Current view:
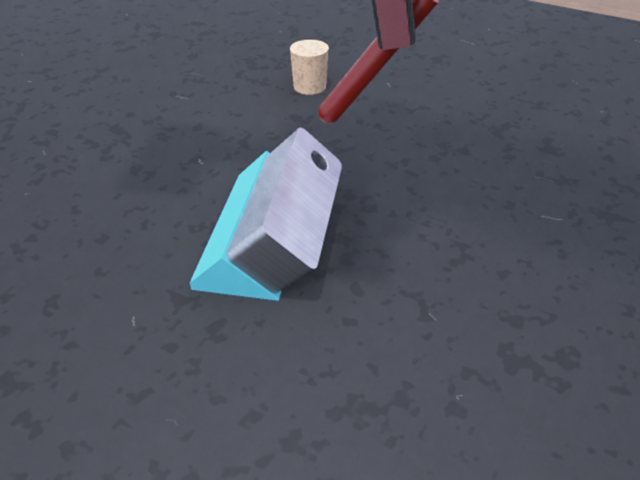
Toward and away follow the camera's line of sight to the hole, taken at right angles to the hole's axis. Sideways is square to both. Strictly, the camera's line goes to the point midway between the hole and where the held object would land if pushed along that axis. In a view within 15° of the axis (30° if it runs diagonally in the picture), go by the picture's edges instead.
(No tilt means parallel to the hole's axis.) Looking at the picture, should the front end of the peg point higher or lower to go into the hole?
higher
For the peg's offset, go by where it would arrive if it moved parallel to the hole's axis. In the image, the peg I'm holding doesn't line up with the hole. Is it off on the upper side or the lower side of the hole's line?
upper
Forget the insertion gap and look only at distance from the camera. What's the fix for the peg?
Move it away from the camera.
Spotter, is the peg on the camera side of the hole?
Yes
